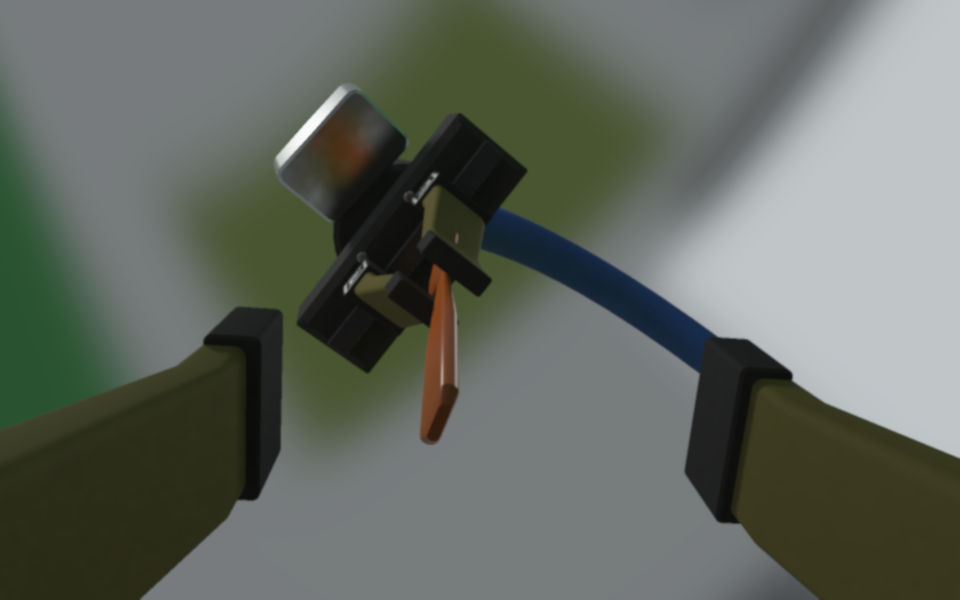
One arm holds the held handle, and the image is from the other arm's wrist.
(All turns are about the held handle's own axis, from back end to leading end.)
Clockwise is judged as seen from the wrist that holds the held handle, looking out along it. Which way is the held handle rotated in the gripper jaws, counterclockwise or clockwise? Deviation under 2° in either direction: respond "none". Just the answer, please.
clockwise
